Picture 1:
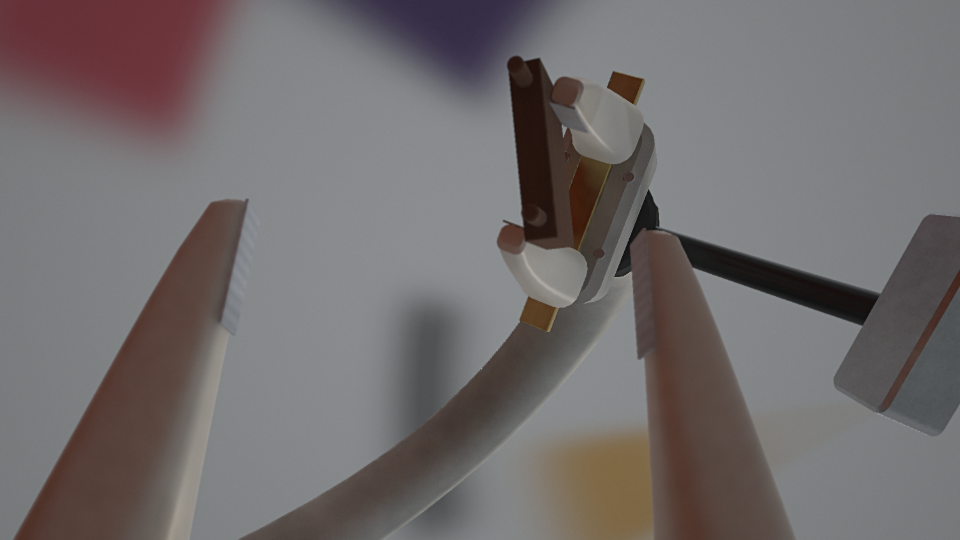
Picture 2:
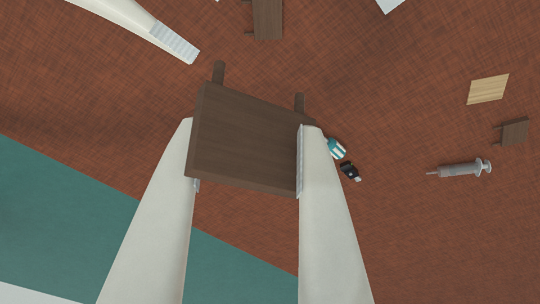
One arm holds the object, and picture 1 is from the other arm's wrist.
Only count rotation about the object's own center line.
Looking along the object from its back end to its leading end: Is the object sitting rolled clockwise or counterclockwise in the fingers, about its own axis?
Clockwise
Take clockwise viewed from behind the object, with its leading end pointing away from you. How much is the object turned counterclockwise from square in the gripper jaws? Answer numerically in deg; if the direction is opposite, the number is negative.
-27
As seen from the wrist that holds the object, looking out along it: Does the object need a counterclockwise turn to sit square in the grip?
Yes
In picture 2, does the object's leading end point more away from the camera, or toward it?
Away
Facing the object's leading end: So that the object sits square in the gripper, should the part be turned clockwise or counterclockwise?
Clockwise
